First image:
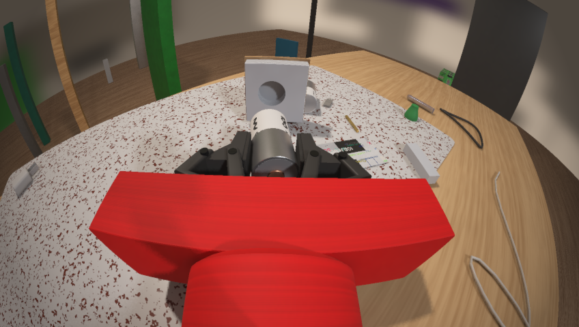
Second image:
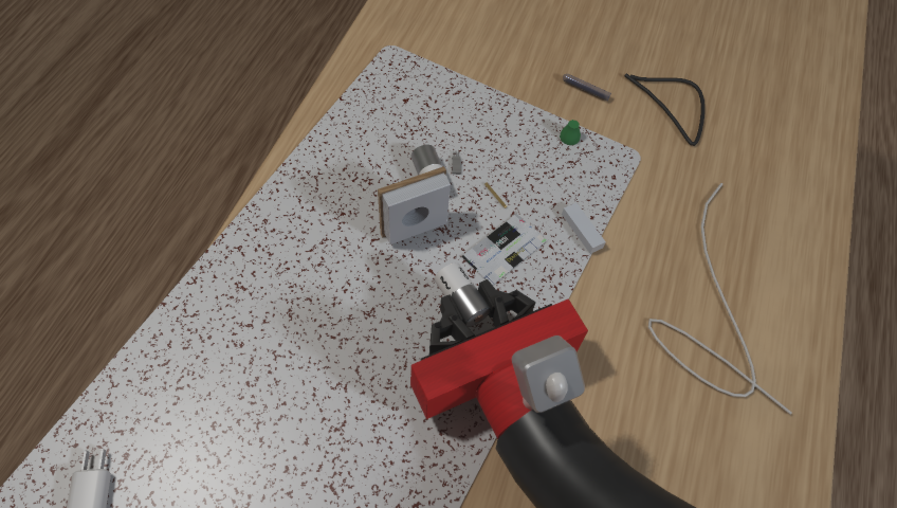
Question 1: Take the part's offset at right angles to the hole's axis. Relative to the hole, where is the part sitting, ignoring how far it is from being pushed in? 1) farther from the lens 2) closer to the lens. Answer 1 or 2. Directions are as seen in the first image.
2
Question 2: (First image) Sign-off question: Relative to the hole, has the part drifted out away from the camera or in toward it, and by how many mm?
In toward the camera, 5 mm
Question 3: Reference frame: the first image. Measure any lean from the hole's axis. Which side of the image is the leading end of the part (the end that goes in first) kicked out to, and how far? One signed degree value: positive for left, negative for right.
6°
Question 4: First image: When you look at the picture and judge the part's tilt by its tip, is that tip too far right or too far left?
The tip is too far left.
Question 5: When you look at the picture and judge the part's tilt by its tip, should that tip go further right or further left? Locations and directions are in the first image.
The tip should go further right.
